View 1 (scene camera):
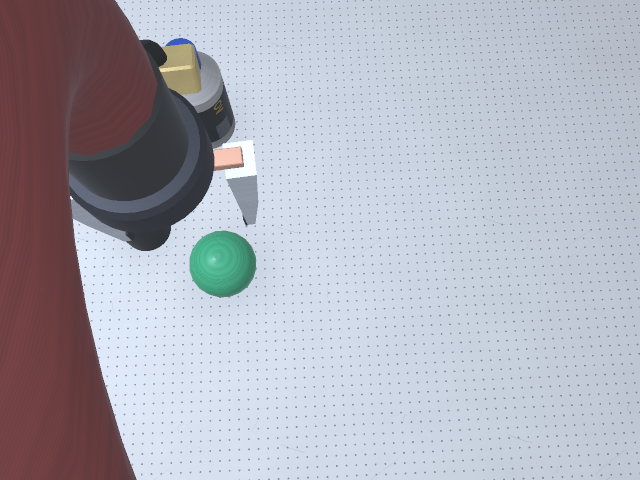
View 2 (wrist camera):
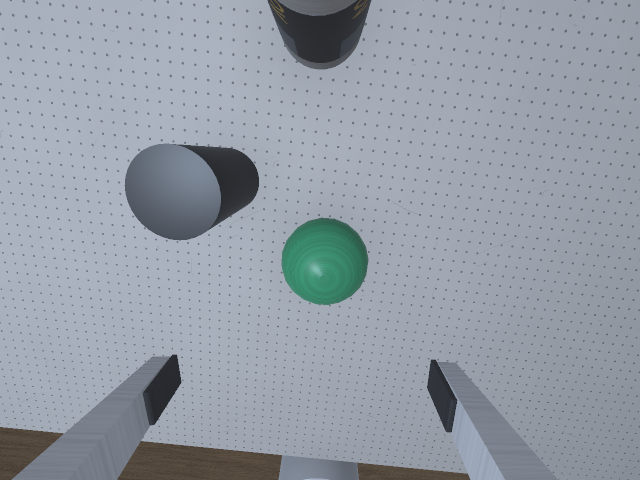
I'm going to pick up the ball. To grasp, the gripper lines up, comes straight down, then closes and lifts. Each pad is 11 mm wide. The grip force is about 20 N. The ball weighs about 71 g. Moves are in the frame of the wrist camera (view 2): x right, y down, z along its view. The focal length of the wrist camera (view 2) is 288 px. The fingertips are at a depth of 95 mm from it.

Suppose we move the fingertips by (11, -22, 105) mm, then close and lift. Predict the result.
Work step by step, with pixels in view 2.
Open fingertips: (268, 269) and (386, 271)
Their height above the table: 37 mm
Way in: clear.
The fingers overlap it by 24 mm from their tips.
Width at the pads: 58 mm
Once gripped, the pads press on it about 10° from head-on.
Weight: about 71 g
Center of mass: (324, 261), 4 mm horizontally from the middle of where it's gripped
The pads can hold that.
Answer: It's held firmly, and lifts cleanly.
